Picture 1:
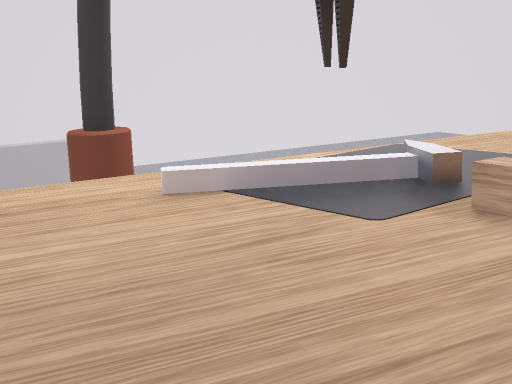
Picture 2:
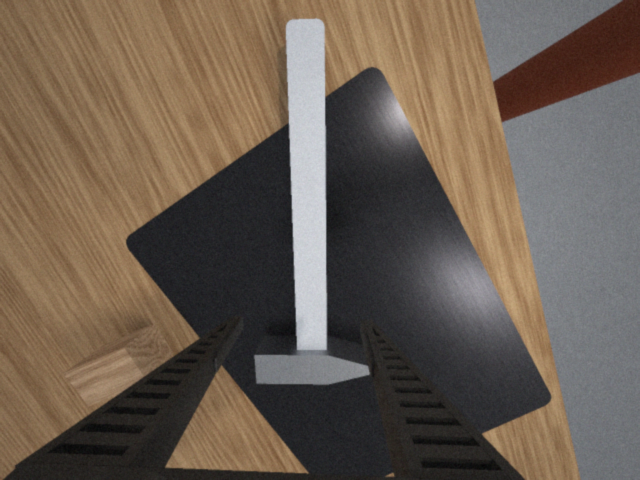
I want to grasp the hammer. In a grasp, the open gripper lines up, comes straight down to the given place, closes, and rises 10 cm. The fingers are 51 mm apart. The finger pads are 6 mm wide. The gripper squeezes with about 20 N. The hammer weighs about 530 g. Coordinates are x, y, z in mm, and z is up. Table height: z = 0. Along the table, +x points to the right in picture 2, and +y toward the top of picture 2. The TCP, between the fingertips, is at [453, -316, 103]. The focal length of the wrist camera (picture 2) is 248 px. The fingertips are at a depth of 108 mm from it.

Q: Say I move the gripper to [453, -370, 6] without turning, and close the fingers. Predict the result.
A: It's held firmly, and lifts cleanly.

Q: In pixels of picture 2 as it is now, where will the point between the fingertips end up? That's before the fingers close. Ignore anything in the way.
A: [312, 319]
